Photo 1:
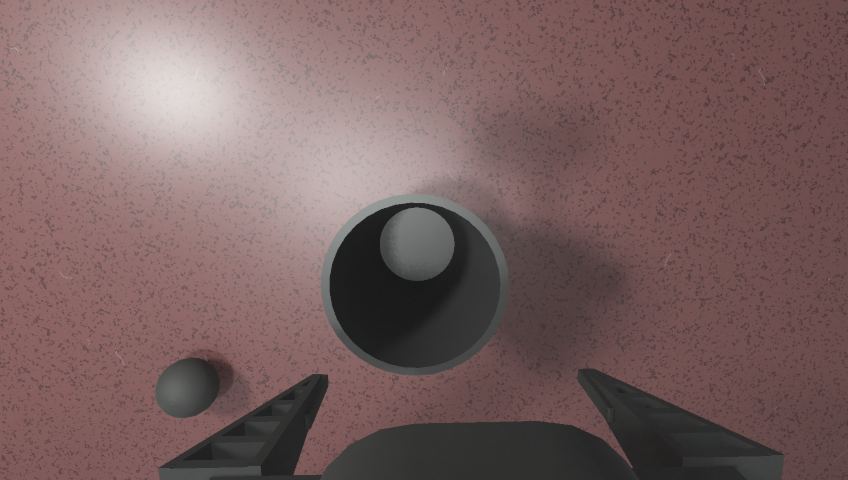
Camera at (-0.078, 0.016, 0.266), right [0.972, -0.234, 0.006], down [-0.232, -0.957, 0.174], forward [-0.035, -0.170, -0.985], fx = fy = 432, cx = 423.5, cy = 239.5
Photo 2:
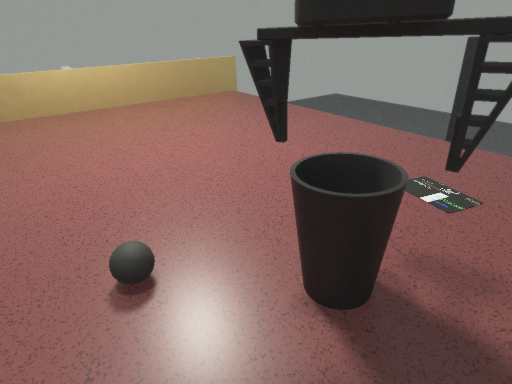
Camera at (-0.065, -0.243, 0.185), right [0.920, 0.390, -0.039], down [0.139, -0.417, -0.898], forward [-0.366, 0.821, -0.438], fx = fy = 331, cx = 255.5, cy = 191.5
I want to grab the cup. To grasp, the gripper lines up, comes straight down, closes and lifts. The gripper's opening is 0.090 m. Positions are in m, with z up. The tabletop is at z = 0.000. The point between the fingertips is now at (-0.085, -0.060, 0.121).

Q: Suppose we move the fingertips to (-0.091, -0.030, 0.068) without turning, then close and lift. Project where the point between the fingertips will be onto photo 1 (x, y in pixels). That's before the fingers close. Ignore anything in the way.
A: (418, 266)

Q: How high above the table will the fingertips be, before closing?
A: 0.068 m

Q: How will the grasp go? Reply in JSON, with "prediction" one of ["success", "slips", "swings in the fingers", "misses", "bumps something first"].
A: {"prediction": "success"}
